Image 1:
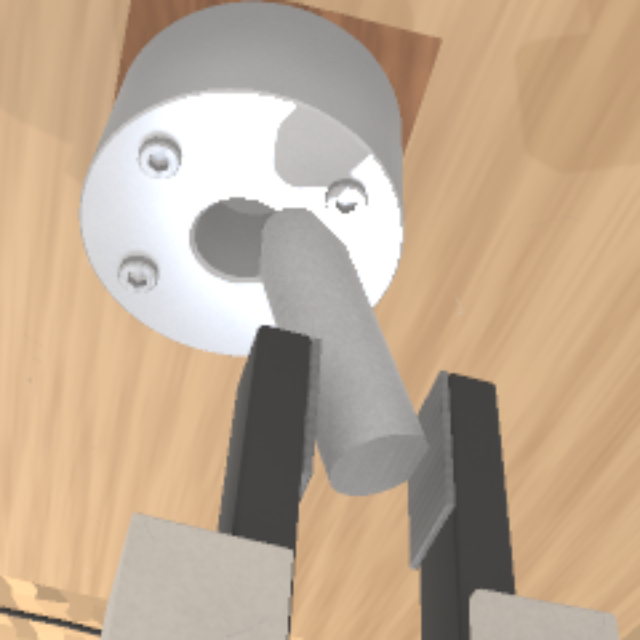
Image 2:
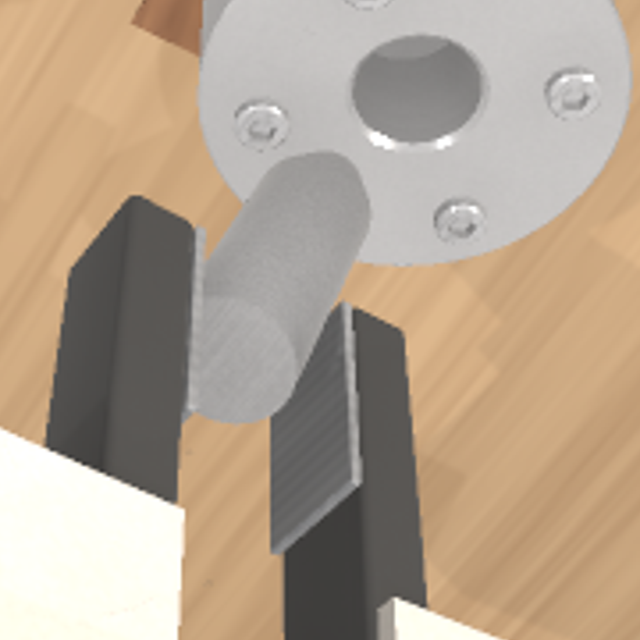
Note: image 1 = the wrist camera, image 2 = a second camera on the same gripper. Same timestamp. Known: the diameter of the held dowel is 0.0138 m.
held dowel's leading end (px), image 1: [290, 226]
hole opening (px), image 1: [242, 242]
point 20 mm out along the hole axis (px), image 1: [229, 319]
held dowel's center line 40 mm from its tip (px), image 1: [368, 436]
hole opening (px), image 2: [418, 94]
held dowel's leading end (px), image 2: [327, 183]
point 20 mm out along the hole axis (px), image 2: [432, 198]
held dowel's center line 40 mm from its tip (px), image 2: [239, 337]
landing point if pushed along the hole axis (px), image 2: [325, 138]
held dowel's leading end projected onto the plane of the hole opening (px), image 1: [293, 193]
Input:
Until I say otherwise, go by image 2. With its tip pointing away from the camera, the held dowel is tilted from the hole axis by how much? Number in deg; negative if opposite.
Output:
17
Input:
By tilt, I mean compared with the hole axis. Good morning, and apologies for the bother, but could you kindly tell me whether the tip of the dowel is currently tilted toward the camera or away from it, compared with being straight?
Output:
Away
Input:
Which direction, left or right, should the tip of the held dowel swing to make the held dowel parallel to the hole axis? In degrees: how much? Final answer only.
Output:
left, 12°
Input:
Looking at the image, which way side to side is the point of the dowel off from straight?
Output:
Right
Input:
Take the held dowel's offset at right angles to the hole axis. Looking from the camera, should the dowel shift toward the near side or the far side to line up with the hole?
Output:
Near side
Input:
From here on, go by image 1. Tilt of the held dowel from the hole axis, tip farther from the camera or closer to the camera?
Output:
closer
